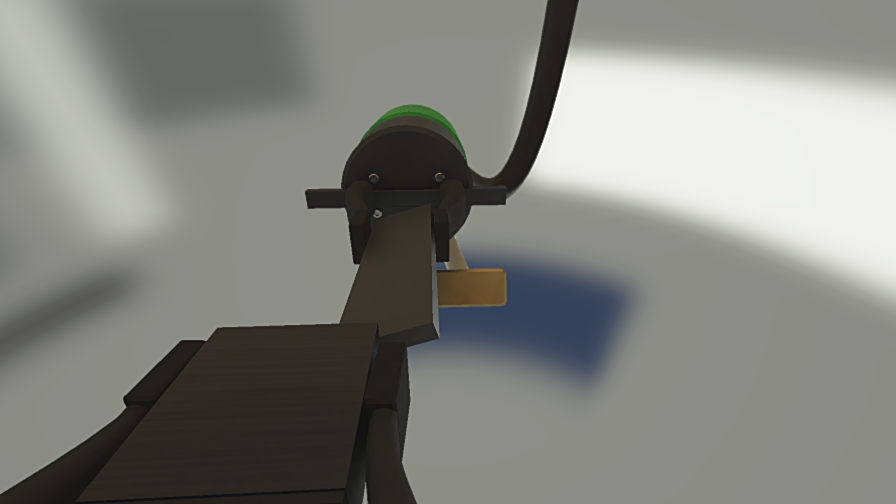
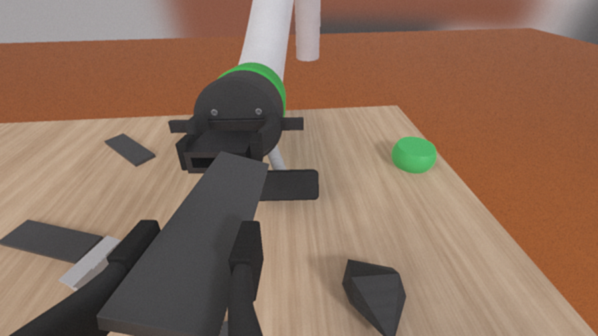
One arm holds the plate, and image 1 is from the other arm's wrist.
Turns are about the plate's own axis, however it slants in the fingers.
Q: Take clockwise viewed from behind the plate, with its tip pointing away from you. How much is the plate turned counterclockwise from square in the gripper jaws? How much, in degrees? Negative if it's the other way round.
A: -17
